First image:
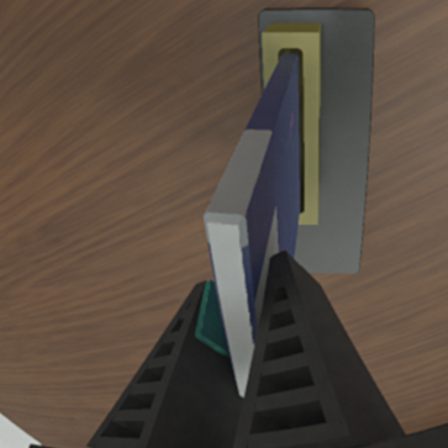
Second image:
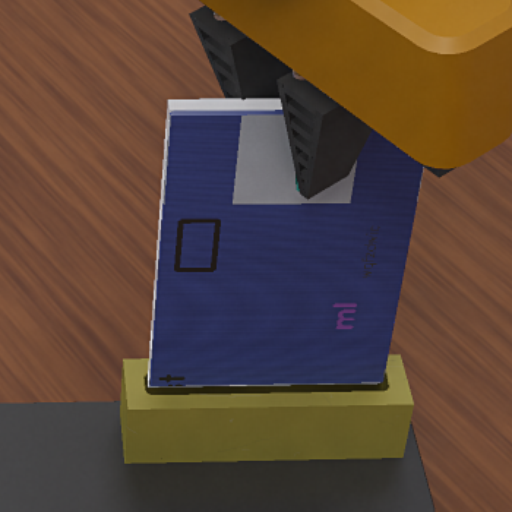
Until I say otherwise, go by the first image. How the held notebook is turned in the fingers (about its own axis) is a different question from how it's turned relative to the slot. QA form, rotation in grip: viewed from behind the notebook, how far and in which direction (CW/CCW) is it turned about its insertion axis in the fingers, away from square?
31° CW

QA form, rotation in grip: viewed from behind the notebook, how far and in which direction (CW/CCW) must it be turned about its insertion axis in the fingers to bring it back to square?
31° CCW
